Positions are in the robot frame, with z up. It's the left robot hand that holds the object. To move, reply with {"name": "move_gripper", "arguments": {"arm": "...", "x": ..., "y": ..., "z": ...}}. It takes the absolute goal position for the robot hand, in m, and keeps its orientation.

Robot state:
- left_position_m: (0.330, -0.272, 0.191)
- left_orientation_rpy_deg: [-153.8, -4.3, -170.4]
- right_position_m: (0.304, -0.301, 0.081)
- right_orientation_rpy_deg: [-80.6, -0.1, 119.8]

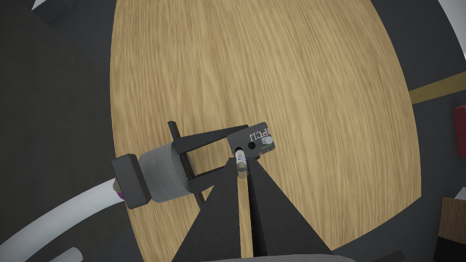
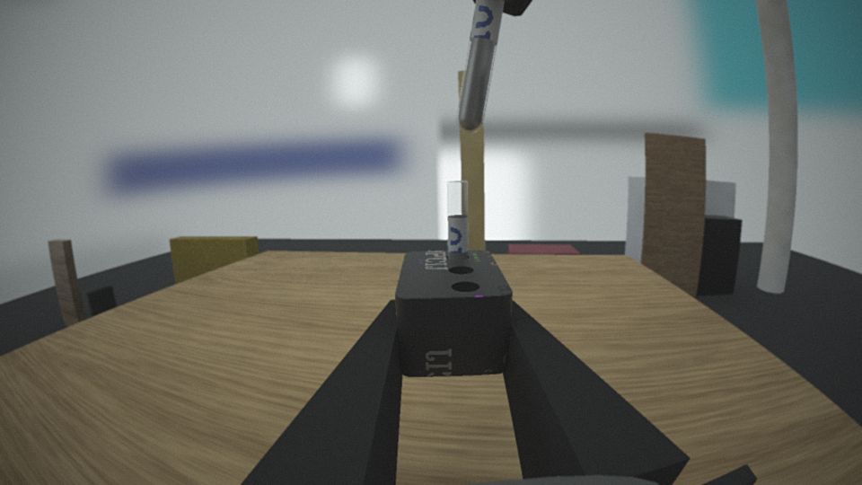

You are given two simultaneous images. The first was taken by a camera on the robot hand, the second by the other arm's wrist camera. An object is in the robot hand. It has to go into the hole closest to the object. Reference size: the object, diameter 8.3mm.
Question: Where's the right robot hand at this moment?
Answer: (0.304, -0.301, 0.081)
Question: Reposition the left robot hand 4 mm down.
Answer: {"name": "move_gripper", "arguments": {"arm": "left", "x": 0.330, "y": -0.272, "z": 0.187}}
